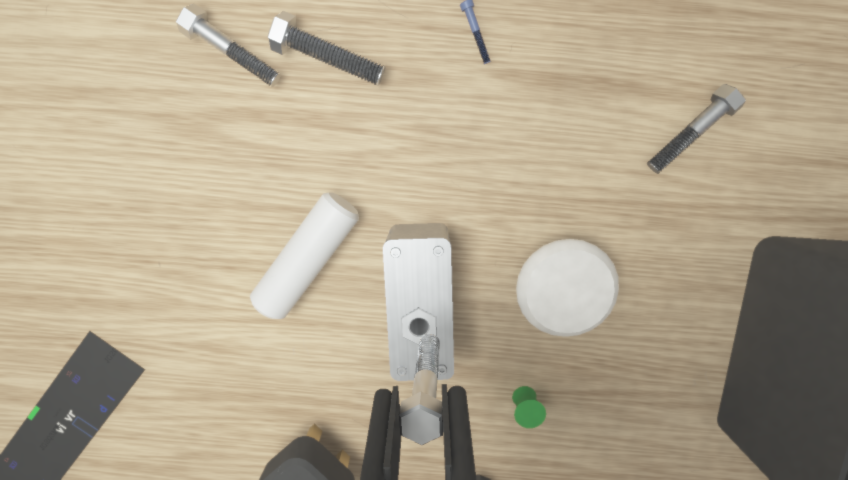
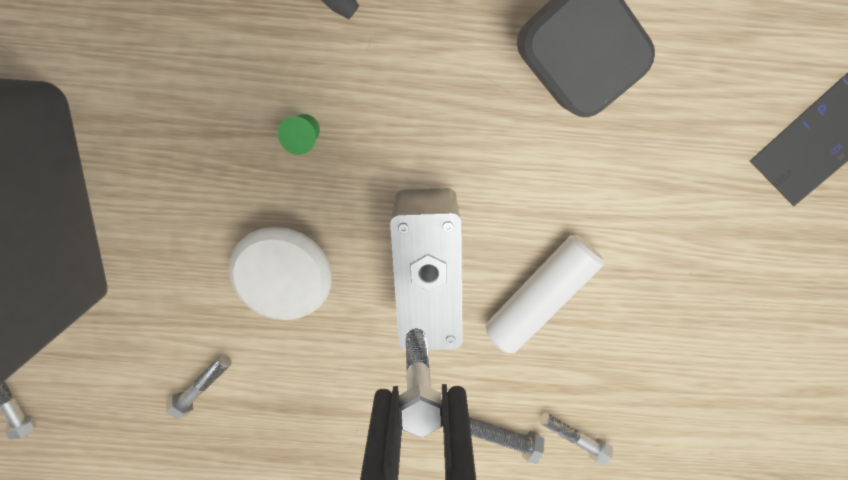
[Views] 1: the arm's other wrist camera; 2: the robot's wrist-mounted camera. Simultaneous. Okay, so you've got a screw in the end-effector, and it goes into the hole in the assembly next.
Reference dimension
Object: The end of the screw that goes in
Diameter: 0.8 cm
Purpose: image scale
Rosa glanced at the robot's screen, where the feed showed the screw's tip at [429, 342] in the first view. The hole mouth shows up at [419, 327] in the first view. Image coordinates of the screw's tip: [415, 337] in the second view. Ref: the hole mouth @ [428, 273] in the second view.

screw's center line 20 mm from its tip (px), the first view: [426, 372]
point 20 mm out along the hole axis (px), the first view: [417, 346]
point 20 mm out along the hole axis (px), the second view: [428, 296]
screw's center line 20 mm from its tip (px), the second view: [417, 365]
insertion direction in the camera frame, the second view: [0.01, -0.40, 0.92]
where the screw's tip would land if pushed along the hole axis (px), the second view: [417, 291]
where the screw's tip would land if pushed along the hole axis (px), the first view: [430, 309]

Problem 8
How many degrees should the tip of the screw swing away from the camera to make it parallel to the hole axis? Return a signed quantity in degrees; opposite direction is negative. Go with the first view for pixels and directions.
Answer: 5

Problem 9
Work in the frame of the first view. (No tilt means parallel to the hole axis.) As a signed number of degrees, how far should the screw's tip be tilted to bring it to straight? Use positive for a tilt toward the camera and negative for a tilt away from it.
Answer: -5°

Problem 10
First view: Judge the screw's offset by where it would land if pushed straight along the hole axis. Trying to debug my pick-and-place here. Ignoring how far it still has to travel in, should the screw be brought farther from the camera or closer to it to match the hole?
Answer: Farther

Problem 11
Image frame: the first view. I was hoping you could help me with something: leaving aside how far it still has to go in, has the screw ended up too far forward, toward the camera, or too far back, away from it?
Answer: forward

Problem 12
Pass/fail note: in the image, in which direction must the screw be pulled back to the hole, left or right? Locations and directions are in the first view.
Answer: Left

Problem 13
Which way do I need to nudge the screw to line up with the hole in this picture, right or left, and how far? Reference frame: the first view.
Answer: Left, 4.6 mm

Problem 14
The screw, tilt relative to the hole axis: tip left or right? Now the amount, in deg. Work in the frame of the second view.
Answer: 3° left

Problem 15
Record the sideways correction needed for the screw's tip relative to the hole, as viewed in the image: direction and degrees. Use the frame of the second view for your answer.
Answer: Right, 3°

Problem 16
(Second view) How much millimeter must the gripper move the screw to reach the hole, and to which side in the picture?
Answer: 4.8 mm to the right

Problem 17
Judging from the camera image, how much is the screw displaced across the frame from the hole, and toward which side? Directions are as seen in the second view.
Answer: 4.8 mm toward the left
